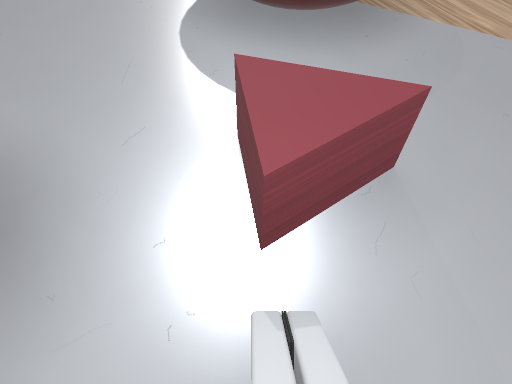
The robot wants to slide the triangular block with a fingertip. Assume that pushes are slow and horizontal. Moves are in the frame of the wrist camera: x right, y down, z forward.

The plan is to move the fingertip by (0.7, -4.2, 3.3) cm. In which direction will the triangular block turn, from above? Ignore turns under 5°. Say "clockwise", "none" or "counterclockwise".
clockwise

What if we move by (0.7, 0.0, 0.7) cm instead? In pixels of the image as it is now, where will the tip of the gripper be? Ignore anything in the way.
(304, 331)

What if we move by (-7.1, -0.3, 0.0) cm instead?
(51, 328)
